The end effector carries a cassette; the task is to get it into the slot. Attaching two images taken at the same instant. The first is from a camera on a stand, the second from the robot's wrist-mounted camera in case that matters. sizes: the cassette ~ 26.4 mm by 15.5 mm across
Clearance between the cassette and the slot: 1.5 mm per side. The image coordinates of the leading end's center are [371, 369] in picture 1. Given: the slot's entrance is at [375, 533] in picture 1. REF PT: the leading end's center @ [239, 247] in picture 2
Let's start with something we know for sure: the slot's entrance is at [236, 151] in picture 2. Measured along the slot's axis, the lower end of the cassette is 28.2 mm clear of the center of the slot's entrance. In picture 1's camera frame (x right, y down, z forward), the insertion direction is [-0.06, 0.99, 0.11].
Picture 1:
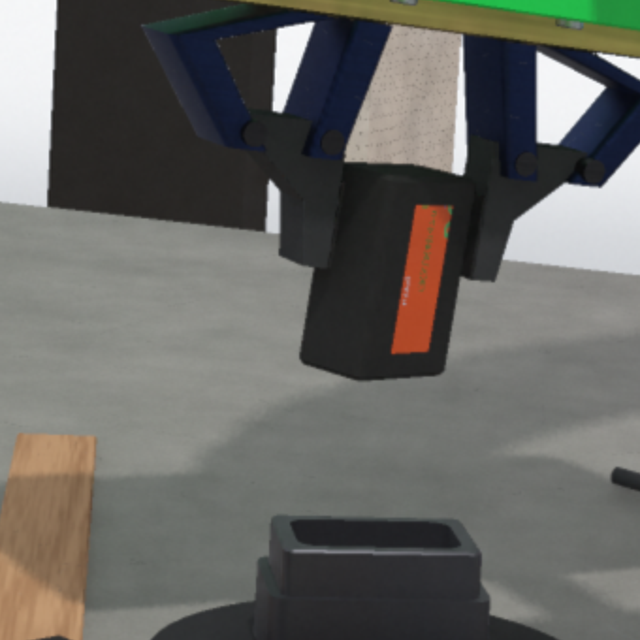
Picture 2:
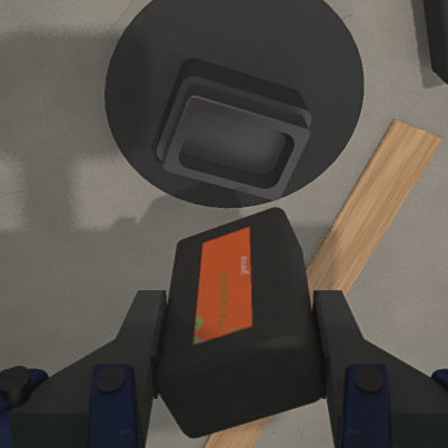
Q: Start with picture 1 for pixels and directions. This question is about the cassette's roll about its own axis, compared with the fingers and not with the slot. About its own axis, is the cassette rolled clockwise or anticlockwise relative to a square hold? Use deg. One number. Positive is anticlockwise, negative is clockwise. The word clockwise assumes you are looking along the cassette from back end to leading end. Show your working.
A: Across its leading end, its midline runs from [342, 360] to [401, 378]
Square in the fingers, that would run from [353, 360] to [390, 378]
So it's rolled about 23° anticlockwise
=> 23
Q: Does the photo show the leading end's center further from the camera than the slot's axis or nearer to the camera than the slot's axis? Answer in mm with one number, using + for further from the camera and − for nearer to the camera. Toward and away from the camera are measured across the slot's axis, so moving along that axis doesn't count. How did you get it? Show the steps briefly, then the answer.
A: Picture 1: leading end at [371, 369], slot at [375, 533]
Picture 2: leading end at [239, 247], slot at [236, 151]
Let g be the gap along the axis, d the offset away from picture 1's camera, and s the offset to the right in picture 1
s ≈ -2.4 mm
In picture 1 it looks 29.3 mm out along the axis: 0.97 g + 0.25 d = 29.3
In picture 2 it looks -3.1 mm across the axis (right is positive): -0.62 d - 0.79 s = -3.1
Solving: g = 28.1 mm, d = 8.1 mm
=> 8.1
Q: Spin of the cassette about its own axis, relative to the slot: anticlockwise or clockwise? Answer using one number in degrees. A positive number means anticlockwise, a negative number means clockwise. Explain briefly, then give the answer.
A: Across its leading end, its midline runs from [342, 360] to [401, 378]
Matched to the slot, that would run from [366, 362] to [377, 377]
So it's rolled about 43° anticlockwise
=> 43
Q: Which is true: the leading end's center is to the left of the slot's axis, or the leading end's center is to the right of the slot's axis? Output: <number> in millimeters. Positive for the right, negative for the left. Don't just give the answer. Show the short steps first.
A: Leading end at [371, 369], slot at [375, 533]
Gap along the axis ≈ 28.2 mm
Pushed straight in, it lands at [362, 521]
Its miss has a component of 13.4 px to the left
Scale that way ≈ 5.54 px/mm
Offset = 13.4 / 5.54 = 2.4 mm
=> -2.4
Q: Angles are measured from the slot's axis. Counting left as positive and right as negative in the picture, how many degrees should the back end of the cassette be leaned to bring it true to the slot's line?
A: 6°
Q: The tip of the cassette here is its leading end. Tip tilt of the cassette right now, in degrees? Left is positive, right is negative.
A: +6°
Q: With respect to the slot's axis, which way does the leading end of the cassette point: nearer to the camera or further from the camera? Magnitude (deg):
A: nearer, 1 deg
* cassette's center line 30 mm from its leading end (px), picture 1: [398, 206]
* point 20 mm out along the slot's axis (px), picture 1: [381, 424]
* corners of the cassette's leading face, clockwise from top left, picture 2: [178, 241], [278, 206], [300, 253], [202, 286]
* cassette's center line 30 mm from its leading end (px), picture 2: [239, 358]
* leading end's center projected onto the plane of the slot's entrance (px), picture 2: [230, 177]
